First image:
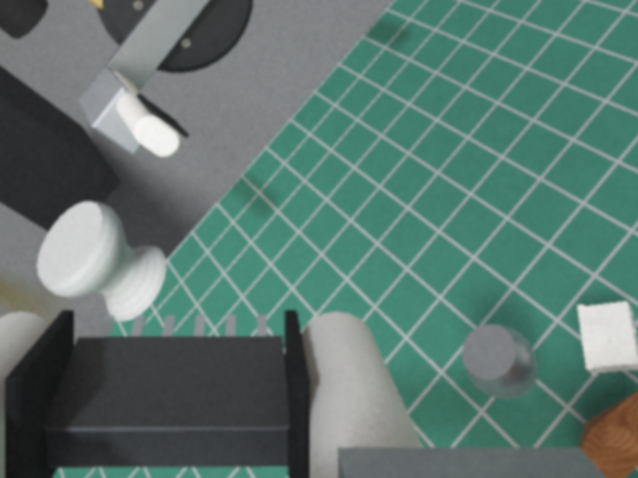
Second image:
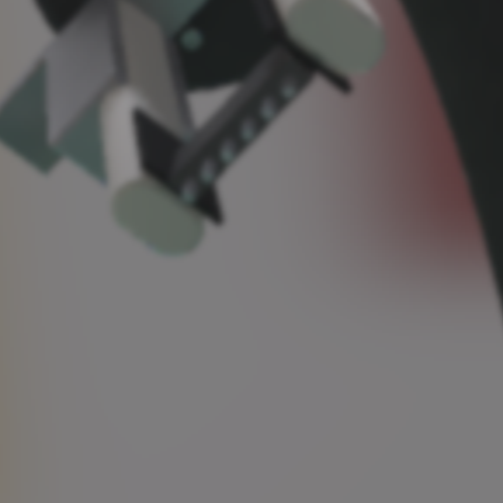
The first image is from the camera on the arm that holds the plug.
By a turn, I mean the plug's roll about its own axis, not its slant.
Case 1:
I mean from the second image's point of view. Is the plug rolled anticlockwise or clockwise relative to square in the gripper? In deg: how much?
0°
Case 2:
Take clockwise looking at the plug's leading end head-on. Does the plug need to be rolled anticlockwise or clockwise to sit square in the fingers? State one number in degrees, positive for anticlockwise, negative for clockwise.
0
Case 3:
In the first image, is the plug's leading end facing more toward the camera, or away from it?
Away
